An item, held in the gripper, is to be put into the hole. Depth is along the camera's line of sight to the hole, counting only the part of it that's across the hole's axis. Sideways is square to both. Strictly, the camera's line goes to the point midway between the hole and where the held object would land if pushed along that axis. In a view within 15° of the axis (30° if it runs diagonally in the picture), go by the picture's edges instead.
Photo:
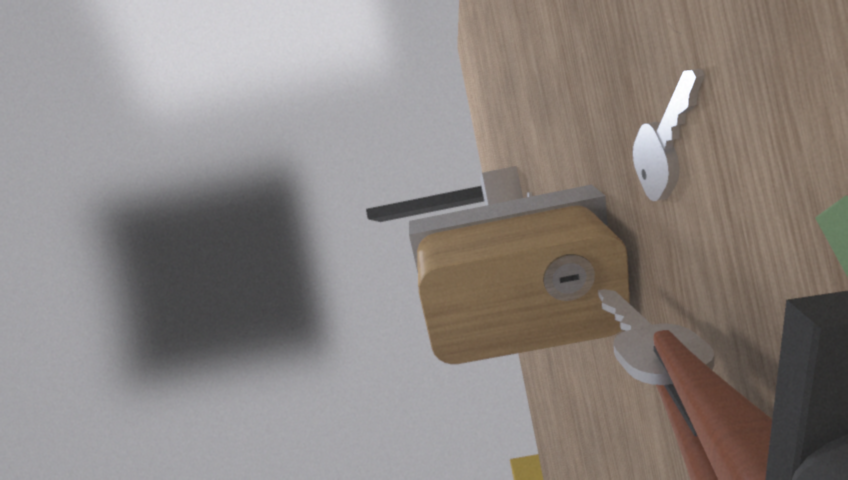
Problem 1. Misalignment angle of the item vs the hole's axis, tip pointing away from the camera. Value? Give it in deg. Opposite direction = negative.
1

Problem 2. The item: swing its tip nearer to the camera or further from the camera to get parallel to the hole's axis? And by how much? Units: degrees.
nearer, 1 deg

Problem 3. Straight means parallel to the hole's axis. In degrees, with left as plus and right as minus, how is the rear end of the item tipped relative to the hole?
-5°

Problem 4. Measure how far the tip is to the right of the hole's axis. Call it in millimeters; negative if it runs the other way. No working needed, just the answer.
7

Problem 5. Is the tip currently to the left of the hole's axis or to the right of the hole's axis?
right

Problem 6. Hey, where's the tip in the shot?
[601, 292]

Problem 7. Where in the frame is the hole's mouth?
[569, 278]

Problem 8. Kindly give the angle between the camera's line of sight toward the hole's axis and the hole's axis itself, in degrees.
32 deg

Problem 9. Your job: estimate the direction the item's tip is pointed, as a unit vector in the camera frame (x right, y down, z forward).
[-0.08, -0.30, 0.95]

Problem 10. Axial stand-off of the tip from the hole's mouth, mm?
19 mm

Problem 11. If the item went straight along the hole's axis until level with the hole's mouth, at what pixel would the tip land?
[584, 270]

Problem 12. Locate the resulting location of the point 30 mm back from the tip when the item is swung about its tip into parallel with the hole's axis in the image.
[635, 338]
